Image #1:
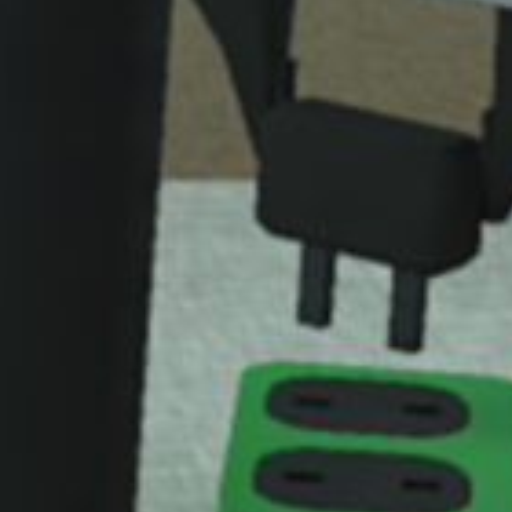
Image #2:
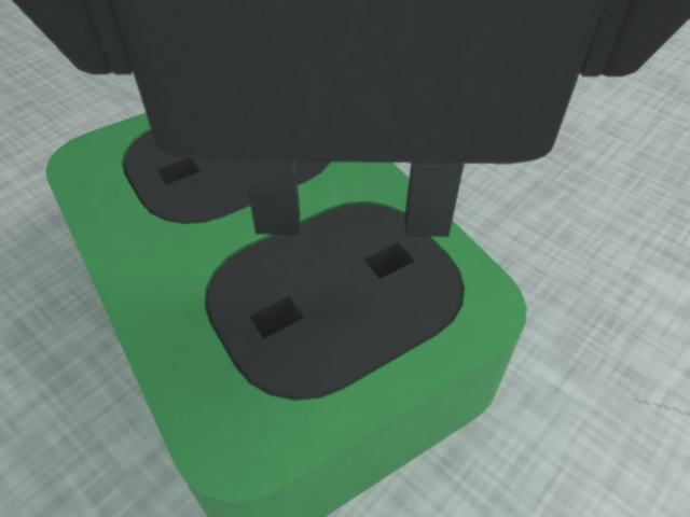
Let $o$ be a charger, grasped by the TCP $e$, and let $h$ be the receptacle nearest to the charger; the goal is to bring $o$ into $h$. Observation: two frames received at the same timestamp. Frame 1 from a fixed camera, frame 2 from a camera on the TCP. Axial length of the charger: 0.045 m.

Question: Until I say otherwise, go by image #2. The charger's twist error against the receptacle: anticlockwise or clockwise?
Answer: The twist error is clockwise.

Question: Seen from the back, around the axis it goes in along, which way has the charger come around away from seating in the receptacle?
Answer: Clockwise

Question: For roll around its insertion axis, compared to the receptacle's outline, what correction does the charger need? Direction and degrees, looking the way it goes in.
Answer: Counterclockwise 33°

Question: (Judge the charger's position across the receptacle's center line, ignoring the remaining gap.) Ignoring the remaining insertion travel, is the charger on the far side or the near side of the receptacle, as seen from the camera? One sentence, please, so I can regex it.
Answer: It is on the far side.

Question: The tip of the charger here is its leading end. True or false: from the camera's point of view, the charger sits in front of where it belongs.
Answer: False

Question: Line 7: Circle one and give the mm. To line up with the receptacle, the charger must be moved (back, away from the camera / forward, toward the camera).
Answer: Forward, toward the camera, 0.7 mm

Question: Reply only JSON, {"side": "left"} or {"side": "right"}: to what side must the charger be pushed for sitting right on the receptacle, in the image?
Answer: {"side": "left"}

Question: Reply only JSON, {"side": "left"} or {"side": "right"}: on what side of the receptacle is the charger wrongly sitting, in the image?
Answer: {"side": "right"}

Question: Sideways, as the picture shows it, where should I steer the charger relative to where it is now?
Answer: Further left
